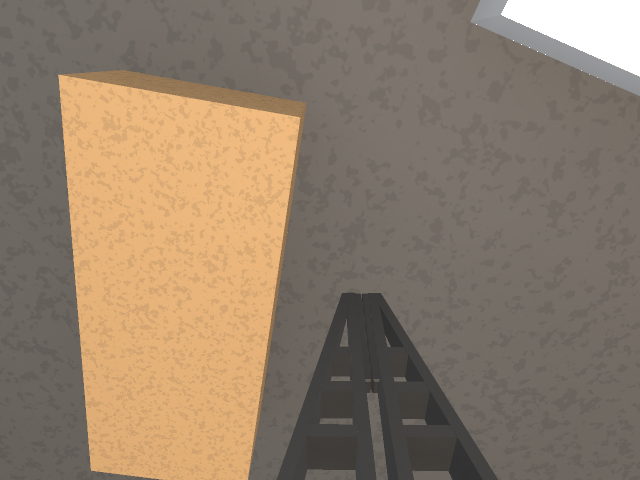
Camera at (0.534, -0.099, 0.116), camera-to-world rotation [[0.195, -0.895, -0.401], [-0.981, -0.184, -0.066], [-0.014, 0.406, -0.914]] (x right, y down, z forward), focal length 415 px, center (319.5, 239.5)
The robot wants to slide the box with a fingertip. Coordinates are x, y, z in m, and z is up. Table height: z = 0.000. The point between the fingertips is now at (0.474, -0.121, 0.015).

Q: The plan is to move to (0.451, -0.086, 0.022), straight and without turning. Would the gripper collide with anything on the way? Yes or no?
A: Yes

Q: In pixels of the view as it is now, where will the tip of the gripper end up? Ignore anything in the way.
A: (221, 357)

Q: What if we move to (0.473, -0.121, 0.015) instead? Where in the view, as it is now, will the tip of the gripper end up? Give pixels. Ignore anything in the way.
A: (360, 301)
